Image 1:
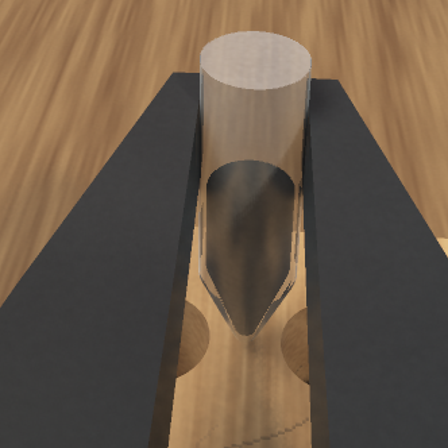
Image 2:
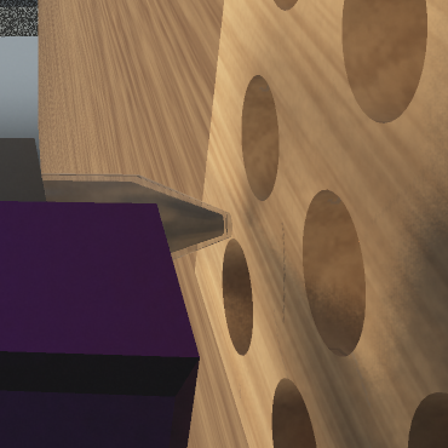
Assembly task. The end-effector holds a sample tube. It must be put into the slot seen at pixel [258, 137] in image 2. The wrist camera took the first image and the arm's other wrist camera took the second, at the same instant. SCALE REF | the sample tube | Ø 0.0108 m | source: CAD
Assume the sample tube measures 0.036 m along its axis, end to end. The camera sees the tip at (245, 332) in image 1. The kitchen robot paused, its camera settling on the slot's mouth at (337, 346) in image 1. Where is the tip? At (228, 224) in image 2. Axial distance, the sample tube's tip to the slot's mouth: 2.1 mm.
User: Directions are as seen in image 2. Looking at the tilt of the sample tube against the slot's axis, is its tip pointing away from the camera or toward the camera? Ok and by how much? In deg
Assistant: away, 1°

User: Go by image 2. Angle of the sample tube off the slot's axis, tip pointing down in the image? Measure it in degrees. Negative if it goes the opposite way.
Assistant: +1

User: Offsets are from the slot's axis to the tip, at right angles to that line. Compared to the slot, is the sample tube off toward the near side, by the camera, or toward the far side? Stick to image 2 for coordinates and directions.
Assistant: Toward the far side, 5 mm.

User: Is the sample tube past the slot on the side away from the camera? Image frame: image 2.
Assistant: Yes
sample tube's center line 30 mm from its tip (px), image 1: (253, 114)
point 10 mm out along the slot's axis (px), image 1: (342, 280)
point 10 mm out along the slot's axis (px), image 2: (161, 137)
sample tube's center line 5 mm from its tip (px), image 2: (182, 224)
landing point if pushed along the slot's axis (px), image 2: (249, 225)
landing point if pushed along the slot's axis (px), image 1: (245, 346)
